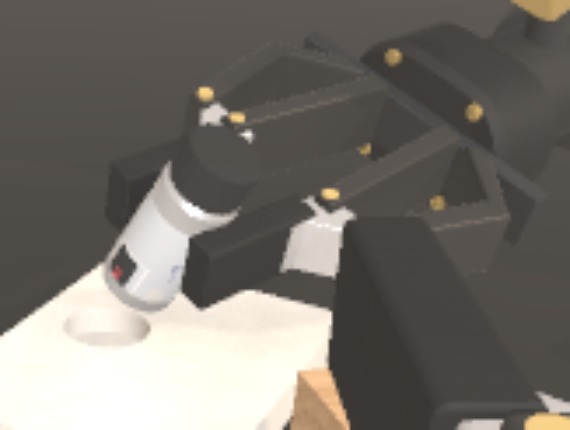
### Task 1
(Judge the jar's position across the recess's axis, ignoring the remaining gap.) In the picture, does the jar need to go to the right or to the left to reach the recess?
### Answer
It needs to go to the left.

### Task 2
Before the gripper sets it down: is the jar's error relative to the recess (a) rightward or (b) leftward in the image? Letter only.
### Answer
a

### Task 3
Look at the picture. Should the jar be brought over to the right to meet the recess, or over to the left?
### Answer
left

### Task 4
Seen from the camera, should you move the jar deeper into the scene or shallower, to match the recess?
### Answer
Shallower

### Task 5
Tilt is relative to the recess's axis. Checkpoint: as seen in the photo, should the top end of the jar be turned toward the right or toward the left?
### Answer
left

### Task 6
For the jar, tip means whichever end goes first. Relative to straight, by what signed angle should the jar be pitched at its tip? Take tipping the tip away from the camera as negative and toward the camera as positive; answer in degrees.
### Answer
+22°
